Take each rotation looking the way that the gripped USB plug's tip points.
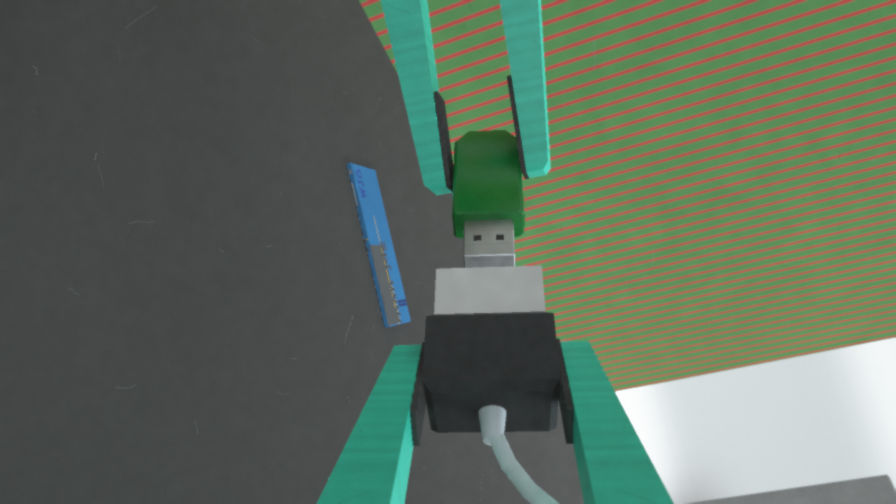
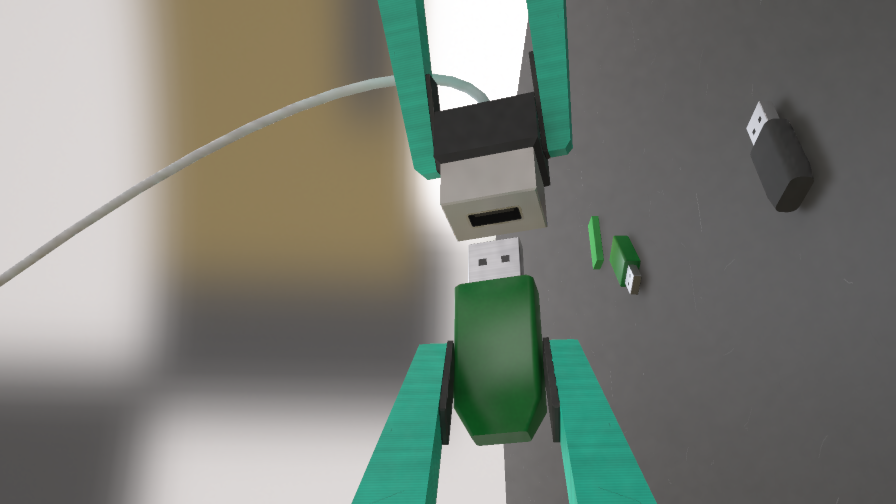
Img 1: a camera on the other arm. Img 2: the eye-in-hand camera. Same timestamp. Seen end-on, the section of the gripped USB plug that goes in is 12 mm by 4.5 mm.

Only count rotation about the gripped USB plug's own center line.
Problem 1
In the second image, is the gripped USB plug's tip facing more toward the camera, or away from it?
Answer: Away
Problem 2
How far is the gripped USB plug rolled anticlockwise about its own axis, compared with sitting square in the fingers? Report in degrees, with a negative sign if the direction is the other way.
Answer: 11.1
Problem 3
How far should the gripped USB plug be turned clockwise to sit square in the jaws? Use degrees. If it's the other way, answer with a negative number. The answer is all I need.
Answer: 11.1
